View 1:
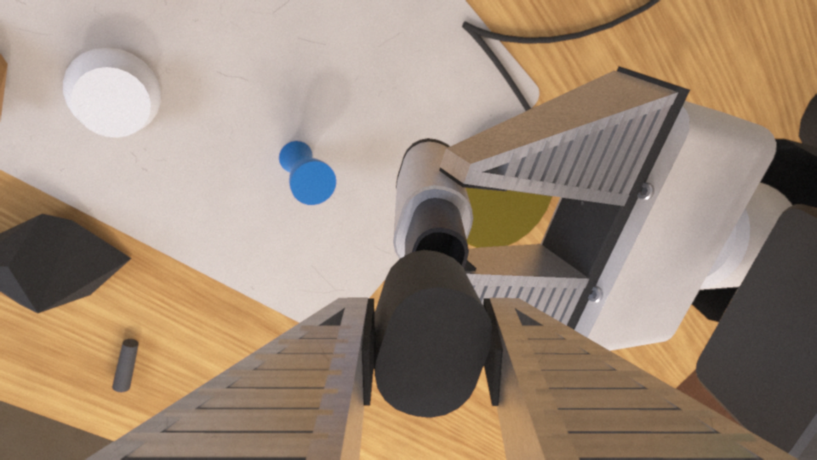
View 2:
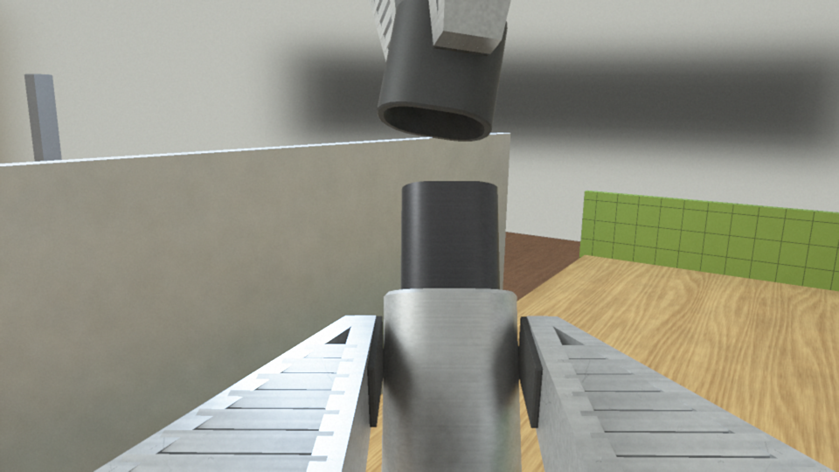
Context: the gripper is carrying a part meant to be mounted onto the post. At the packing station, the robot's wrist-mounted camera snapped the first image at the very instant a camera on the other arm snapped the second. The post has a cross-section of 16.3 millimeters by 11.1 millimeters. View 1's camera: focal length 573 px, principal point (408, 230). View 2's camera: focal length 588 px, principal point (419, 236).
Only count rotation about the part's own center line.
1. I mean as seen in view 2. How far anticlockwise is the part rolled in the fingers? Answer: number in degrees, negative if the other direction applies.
17
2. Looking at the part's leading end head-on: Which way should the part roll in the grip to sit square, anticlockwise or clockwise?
Clockwise
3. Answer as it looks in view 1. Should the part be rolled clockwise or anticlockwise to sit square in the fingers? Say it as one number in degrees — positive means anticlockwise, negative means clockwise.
17
